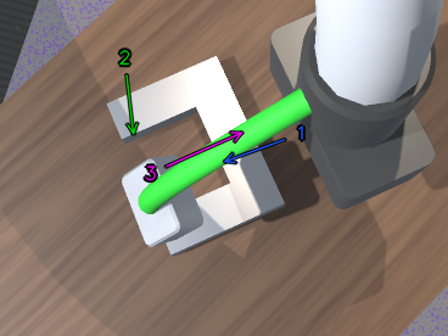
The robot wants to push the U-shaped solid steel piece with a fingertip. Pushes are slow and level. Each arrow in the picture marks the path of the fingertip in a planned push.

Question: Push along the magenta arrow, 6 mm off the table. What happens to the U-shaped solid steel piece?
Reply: It slides along with almost no turn.

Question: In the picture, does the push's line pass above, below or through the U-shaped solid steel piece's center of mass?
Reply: Through it

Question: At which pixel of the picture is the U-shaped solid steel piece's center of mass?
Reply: [205, 150]

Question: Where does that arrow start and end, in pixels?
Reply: From [166, 166] to [241, 133]
